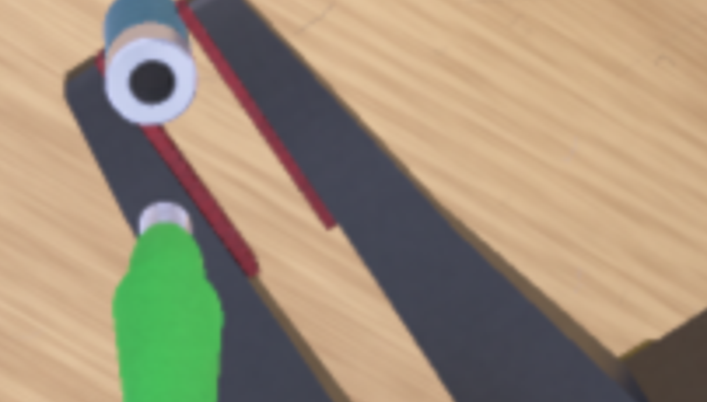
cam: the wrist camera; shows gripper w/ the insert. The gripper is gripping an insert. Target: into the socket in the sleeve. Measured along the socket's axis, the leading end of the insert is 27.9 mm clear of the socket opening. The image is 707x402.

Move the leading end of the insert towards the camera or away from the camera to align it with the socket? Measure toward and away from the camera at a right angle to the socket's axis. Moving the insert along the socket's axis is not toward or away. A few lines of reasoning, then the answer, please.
Leading end at x=164, y=225, socket at x=152, y=82
Gap along the axis ≈ 27.9 mm
Pushed straight in, it lands at x=152, y=129
Its miss has a component of 46.5 px away from the camera
Scale that way ≈ 8.35 px/mm
Offset = 46.5 / 8.35 = 5.6 mm
Answer: towards

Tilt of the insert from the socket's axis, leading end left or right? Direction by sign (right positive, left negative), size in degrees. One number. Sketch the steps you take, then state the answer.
Leading end at x=164, y=225
30 mm back along its center line: x=168, y=369
If it were straight, that would be at x=182, y=370
The difference has a component of 14.2 px left
At about 12.47 px/mm, that's 14.2 / 12.47 = 1.1 mm
Its rear end leans asin(1.1 / 30) = 2° that way, so its leading end points right
Answer: +2

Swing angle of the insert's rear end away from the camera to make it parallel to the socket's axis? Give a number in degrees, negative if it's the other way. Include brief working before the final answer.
If it were straight, the insert would be seen about 23° from end-on
It's seen about 23° from end-on
Its rear end leans 23 - 23 = 0°
Answer: 0

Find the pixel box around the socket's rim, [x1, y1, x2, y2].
[129, 60, 175, 104]

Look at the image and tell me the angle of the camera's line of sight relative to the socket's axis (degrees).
18

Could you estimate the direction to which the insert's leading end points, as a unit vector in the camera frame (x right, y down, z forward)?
[0.03, -0.33, 0.94]

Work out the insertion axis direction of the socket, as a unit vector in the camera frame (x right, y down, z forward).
[0.00, -0.34, 0.94]

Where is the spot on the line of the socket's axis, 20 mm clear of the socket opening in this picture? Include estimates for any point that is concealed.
x=160, y=143

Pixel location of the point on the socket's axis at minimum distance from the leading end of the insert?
x=164, y=171
